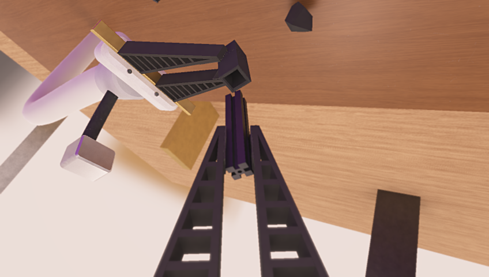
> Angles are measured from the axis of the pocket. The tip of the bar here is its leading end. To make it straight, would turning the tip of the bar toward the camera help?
Yes

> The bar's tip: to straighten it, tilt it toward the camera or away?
Toward, by 2.0°.

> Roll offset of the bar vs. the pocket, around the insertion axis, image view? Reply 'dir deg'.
cw 10.1

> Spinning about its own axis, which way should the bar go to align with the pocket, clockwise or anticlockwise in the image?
It should go anticlockwise.

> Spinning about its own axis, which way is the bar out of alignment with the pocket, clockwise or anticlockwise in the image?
It's out clockwise.

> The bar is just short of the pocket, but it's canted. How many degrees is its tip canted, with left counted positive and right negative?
-2.4°

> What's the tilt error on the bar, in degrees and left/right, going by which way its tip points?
2.4° right

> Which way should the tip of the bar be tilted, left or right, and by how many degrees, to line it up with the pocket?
Left, 2.4 degrees

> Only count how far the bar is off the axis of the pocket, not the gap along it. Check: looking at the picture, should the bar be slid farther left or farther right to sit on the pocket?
Farther right

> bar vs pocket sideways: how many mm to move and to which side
1.0 mm, right

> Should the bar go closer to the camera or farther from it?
Closer

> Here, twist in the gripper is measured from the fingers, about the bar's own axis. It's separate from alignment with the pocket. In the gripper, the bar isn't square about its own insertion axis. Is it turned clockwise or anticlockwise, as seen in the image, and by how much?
anticlockwise, 23.6°

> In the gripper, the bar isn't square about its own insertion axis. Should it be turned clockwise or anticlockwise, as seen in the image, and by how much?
clockwise, 23.6°

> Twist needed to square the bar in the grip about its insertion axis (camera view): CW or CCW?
CW
